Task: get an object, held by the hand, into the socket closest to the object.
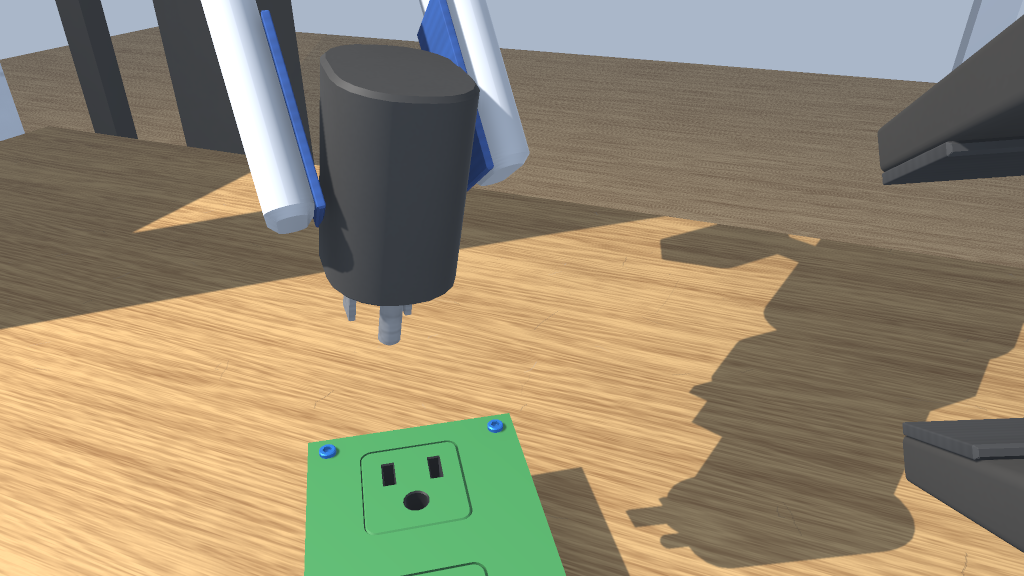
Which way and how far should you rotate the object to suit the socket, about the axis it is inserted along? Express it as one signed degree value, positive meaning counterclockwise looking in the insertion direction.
-10°
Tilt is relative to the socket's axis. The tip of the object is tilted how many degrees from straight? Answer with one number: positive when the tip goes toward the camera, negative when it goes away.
-4°
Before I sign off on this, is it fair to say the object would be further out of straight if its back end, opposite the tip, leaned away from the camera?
No
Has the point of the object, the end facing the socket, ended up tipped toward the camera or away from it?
Away from it
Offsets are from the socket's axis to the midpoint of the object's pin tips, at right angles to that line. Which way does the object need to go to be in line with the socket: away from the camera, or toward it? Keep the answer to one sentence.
It needs to go away from the camera.
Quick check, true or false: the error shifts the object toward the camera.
True
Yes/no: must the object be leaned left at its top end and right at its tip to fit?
yes
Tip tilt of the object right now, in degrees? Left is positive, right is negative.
+8°
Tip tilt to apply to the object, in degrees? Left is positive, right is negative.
-8°
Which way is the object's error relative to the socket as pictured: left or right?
Left
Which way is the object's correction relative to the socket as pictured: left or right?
Right
